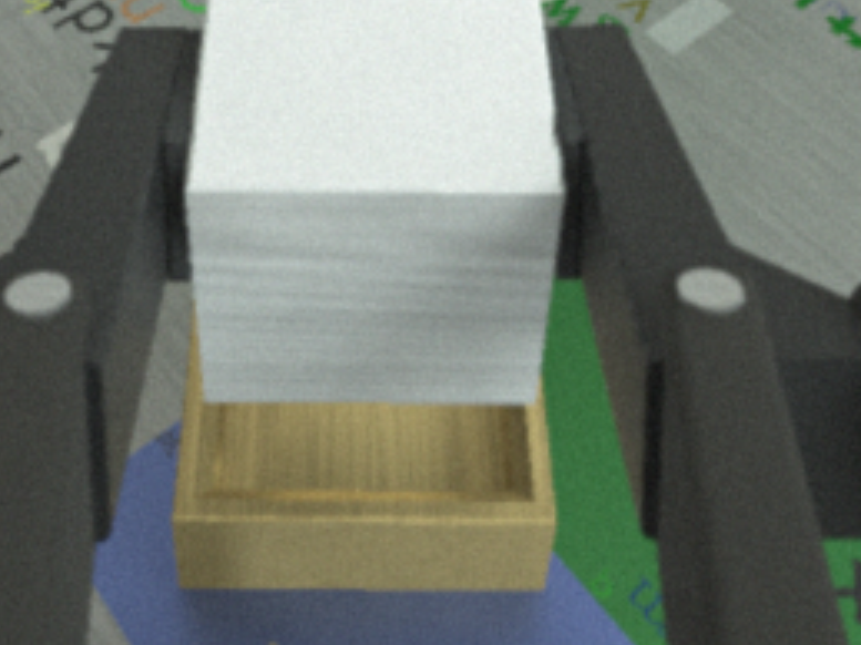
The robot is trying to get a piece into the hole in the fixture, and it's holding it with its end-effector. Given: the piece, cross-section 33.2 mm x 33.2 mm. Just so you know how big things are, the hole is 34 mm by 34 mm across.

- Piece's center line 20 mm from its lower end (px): [371, 141]
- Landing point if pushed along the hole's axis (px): [365, 376]

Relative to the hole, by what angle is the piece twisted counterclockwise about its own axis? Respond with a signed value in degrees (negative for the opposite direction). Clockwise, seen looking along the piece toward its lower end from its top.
0.0
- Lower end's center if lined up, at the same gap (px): [367, 223]
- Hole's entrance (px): [363, 340]

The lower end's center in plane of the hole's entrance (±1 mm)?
No
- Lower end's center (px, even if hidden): [369, 259]

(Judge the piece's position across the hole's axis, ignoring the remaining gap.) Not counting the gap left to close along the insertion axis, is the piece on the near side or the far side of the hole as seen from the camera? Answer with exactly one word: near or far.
near

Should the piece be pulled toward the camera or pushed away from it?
pushed
